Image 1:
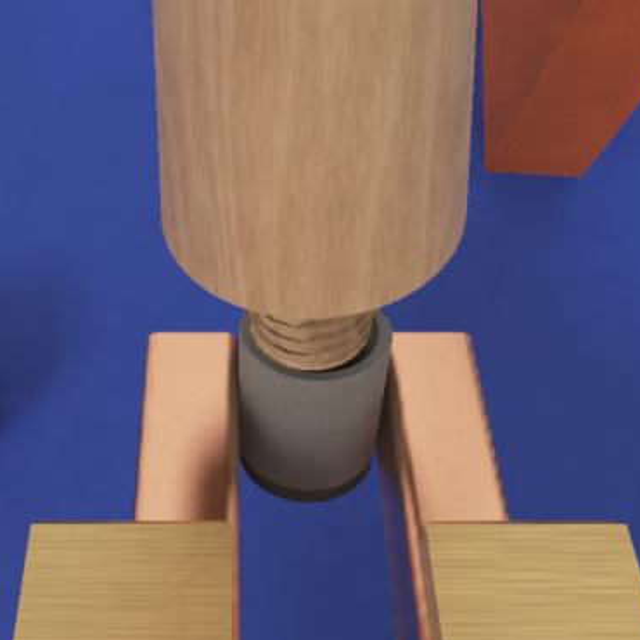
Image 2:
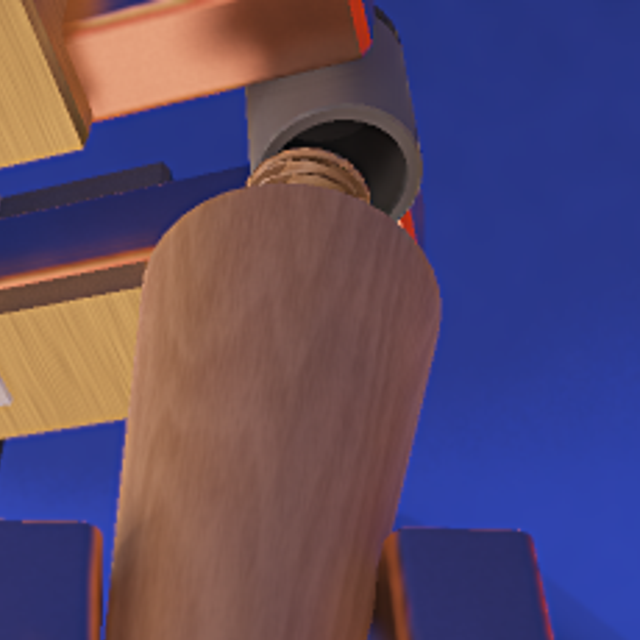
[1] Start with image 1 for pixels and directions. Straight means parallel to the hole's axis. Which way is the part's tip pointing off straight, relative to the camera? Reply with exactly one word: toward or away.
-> away
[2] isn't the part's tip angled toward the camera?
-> no
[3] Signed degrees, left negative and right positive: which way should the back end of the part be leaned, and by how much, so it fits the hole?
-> +3°
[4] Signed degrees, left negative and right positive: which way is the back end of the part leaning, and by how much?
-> -3°
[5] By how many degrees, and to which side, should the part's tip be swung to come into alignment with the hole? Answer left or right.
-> 3 degrees, left
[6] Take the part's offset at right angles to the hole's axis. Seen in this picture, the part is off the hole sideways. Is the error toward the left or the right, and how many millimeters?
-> Toward the left, 0.6 mm
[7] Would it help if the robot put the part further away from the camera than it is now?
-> Yes
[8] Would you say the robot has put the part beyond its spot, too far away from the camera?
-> No
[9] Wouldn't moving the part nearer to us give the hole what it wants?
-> No
